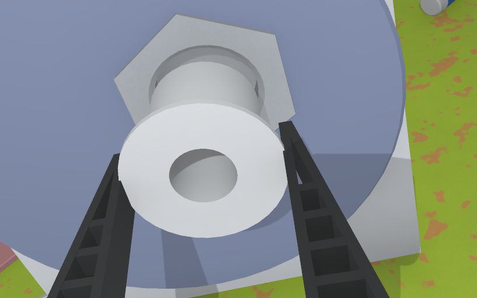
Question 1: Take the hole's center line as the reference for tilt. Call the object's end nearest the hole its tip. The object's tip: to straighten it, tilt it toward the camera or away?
Toward, by 2.7°.
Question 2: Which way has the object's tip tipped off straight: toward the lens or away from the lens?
Away from the lens, by 2.7°.
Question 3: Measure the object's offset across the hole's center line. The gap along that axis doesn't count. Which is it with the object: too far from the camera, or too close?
Too close to the camera, 5.8 mm.
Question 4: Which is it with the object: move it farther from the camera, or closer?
Move it farther from the camera, 5.8 mm.
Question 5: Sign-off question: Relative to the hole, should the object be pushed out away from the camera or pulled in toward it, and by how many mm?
Out away from the camera, 5.8 mm
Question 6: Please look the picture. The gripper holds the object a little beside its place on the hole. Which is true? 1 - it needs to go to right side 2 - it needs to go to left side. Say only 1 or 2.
1
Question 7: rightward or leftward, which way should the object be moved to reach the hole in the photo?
rightward
